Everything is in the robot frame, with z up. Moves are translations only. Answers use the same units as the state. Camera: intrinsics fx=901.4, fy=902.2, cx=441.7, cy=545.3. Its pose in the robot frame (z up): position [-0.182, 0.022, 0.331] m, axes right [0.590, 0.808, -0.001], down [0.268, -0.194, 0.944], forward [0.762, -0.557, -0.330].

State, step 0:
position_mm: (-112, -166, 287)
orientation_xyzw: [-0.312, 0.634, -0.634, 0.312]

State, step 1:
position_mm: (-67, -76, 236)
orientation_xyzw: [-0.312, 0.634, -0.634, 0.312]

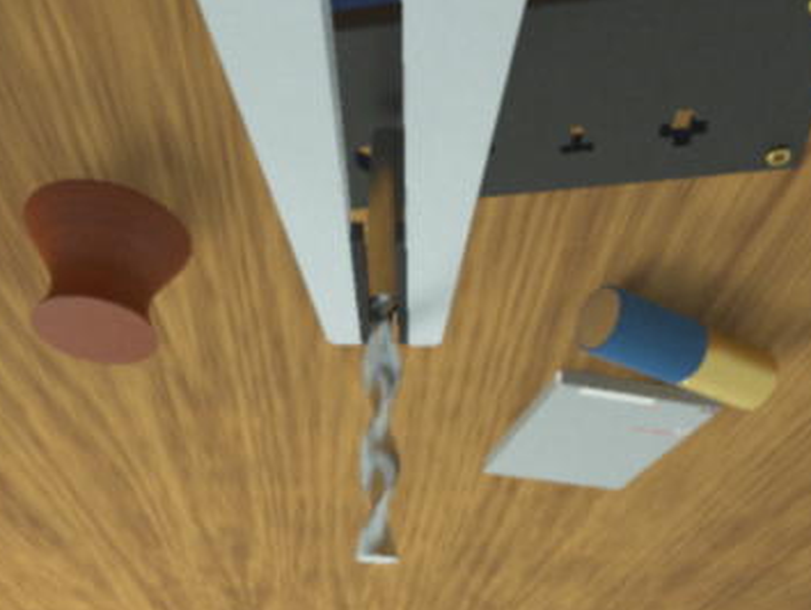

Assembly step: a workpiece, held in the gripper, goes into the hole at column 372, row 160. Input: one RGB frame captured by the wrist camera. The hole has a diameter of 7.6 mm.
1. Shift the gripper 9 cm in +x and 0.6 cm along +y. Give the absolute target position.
(23, -70, 236)
